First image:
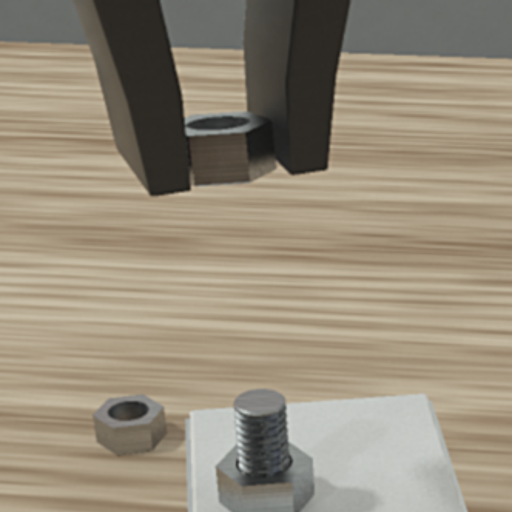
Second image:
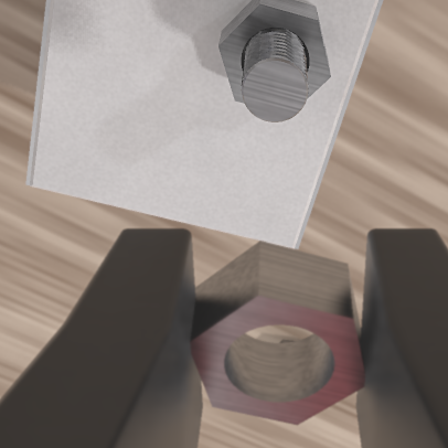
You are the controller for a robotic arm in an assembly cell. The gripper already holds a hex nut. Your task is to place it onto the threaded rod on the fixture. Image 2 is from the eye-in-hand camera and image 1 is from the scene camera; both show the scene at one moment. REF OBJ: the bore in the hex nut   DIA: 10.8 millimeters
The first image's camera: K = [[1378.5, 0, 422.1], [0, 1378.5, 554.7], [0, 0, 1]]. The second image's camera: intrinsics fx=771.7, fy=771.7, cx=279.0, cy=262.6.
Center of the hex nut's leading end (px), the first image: (223, 173)
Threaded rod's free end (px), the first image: (259, 400)
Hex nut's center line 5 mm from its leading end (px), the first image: (220, 144)
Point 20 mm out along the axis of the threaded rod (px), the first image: (252, 300)
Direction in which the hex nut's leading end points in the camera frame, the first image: [0.04, 0.87, 0.50]
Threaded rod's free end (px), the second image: (274, 91)
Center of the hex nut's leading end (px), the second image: (279, 306)
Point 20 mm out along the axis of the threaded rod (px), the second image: (273, 150)
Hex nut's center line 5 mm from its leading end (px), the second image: (279, 340)
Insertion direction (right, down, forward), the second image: [0.00, -0.54, 0.84]
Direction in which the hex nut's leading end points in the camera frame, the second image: [0.00, -0.63, 0.78]
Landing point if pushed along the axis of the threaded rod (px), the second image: (279, 149)
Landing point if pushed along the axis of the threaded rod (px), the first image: (240, 380)
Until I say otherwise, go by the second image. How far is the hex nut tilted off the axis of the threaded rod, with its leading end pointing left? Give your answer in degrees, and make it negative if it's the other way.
0
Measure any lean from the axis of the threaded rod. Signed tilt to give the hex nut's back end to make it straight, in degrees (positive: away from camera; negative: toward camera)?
-6°
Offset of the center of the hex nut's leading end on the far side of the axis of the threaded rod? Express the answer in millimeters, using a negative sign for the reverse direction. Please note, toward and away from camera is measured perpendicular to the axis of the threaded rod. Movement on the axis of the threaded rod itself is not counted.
9.0
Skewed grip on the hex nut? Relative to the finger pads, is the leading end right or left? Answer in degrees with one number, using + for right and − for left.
0
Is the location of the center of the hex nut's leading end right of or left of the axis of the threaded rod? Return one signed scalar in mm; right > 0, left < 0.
0.8
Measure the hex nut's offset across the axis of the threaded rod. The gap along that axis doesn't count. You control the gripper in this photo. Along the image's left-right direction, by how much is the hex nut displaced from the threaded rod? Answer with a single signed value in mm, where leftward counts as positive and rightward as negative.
-0.8 mm
